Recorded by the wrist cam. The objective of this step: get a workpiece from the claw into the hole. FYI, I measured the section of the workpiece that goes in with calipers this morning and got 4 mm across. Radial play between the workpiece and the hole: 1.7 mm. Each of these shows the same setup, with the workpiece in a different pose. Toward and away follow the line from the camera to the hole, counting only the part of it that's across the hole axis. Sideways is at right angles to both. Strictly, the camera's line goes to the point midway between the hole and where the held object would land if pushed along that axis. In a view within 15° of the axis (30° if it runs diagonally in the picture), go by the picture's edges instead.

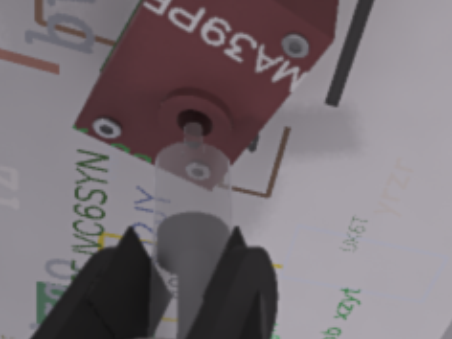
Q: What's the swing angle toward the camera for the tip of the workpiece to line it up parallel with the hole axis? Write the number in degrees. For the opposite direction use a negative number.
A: 0
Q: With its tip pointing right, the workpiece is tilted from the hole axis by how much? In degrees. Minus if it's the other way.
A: -11
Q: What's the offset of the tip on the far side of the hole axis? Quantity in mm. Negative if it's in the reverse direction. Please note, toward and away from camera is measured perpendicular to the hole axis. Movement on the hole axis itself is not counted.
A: -2
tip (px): (193, 127)

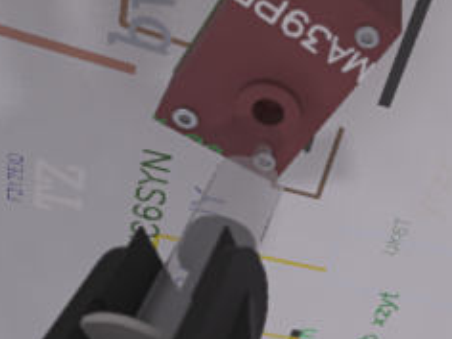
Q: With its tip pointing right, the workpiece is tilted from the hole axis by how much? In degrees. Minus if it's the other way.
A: 7
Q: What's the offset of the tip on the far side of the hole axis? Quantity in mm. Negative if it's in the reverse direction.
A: 2
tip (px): (264, 150)

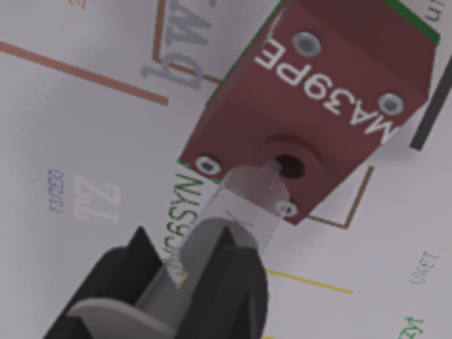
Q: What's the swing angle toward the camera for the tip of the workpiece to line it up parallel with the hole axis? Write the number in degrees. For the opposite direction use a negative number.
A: 8
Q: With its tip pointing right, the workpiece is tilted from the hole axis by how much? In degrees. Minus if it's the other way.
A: 6
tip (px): (273, 165)
